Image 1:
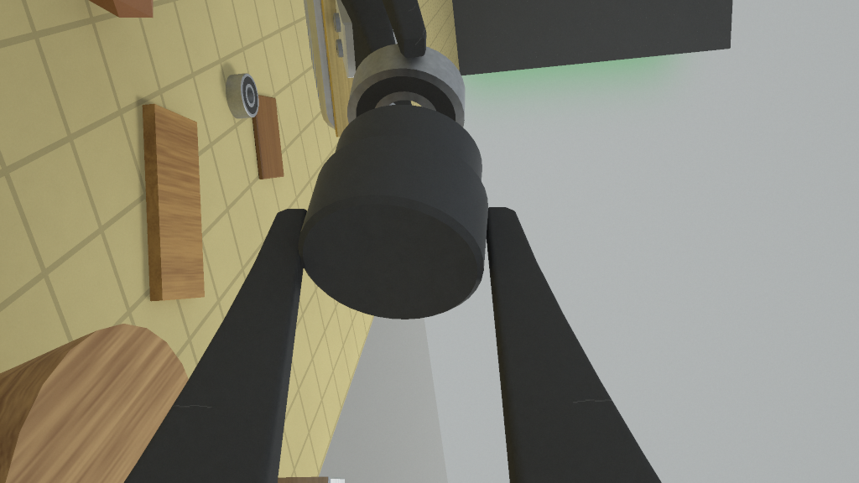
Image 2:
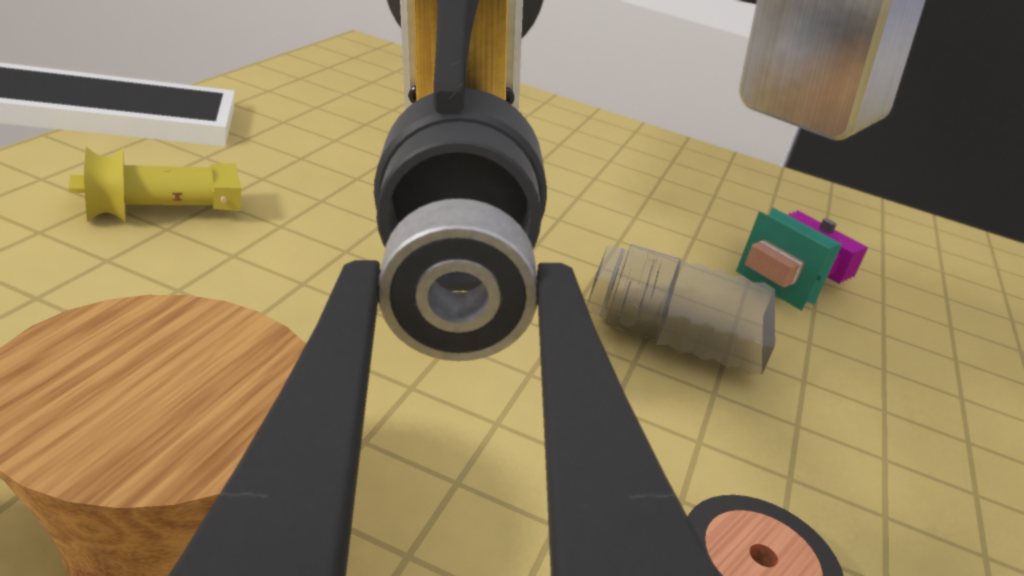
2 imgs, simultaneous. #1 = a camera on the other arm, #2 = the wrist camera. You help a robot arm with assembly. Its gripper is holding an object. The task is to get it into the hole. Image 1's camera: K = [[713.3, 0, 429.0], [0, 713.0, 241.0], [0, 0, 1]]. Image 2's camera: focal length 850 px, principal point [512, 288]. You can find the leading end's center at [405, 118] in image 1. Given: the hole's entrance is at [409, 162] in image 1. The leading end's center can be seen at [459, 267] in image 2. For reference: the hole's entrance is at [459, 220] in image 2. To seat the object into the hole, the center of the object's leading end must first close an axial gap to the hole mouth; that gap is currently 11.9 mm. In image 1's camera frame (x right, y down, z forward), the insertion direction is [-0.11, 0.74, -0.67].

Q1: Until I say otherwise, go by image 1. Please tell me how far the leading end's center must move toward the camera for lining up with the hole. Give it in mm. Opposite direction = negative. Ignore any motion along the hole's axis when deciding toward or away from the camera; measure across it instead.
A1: 0.0
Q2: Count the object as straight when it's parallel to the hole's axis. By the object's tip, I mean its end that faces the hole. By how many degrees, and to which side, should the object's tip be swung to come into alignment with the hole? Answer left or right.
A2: 3 degrees, left
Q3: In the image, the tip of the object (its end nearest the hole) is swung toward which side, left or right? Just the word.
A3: right
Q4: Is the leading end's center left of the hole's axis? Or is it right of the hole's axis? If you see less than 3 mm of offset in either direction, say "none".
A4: none
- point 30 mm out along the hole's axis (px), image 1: [427, 65]
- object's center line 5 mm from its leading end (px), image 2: [458, 285]
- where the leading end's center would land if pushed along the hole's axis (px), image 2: [461, 232]
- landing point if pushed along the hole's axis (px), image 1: [397, 160]
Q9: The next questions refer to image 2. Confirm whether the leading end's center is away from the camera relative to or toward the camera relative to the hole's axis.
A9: away
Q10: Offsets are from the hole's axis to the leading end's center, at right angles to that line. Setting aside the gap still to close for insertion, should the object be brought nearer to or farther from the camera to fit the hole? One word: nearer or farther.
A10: nearer
